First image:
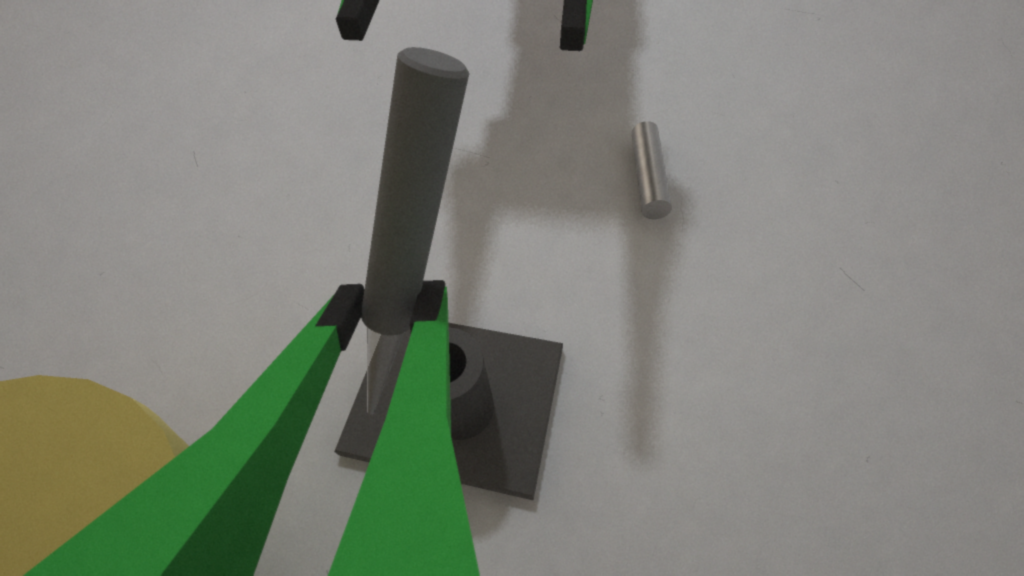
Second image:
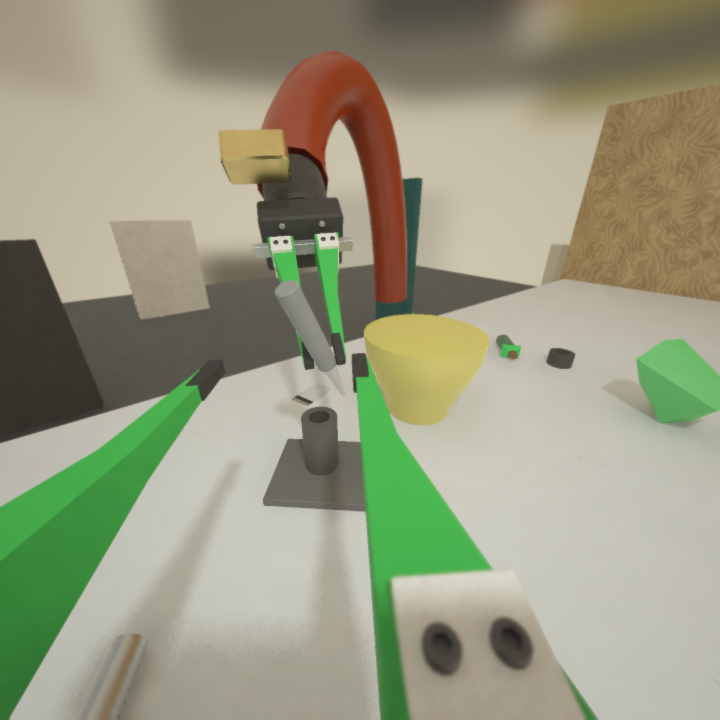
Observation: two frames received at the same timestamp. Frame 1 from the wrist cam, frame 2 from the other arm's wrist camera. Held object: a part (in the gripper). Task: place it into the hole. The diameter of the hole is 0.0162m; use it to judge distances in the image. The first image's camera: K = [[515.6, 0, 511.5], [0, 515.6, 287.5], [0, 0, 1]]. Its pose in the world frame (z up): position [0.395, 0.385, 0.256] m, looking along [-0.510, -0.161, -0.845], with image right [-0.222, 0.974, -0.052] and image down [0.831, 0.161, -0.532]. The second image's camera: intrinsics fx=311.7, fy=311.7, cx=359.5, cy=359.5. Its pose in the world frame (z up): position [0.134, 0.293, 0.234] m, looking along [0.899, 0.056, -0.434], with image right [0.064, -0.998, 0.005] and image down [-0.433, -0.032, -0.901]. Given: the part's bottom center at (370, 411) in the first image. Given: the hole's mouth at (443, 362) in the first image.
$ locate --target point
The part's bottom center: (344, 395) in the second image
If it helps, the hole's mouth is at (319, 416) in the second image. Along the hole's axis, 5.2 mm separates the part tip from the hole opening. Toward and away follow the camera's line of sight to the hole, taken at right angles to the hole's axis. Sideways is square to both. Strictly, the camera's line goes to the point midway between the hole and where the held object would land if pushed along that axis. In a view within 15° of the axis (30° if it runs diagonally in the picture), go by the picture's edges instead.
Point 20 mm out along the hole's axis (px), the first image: (433, 337)
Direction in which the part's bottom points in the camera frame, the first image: [-0.27, 0.77, 0.58]
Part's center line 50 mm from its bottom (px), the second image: (323, 357)
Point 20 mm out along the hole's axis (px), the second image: (317, 394)
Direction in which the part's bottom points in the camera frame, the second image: [0.26, 0.63, 0.73]
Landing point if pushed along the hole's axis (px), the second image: (344, 400)
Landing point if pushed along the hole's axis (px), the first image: (375, 417)
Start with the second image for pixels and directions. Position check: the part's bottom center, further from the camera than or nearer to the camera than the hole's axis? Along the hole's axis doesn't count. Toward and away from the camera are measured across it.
Further
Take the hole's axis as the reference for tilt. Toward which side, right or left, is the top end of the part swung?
left
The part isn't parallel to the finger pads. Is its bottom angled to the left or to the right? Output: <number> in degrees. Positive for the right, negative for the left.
17
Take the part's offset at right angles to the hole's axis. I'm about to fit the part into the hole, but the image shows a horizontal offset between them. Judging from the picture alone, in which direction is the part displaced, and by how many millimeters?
Right, 20.7 mm.
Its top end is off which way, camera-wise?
Toward the camera.
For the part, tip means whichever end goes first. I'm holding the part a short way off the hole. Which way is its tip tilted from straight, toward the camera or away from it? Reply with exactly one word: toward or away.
away
